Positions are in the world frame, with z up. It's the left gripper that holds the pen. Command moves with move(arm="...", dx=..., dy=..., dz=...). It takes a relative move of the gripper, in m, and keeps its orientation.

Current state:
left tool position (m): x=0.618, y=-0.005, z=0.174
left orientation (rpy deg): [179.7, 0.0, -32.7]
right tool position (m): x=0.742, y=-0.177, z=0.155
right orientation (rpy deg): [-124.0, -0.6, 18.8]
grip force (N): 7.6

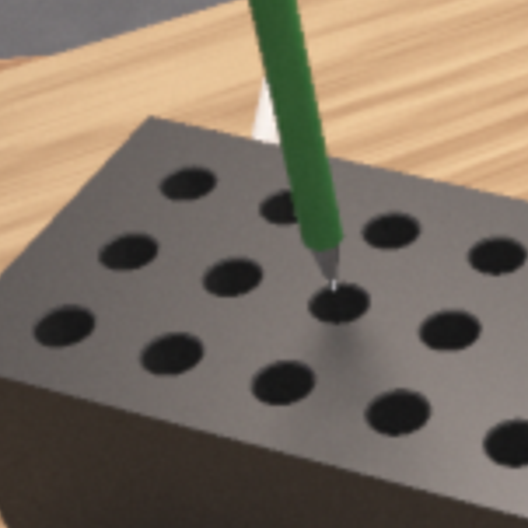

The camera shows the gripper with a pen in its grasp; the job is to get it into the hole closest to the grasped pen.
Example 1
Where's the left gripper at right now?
x=0.618, y=-0.005, z=0.174

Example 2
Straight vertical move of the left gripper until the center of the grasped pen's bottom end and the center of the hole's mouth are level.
move(arm="left", dx=0.000, dy=0.000, dz=-0.003)

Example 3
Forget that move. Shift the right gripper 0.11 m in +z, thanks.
move(arm="right", dx=0.000, dy=0.000, dz=0.110)
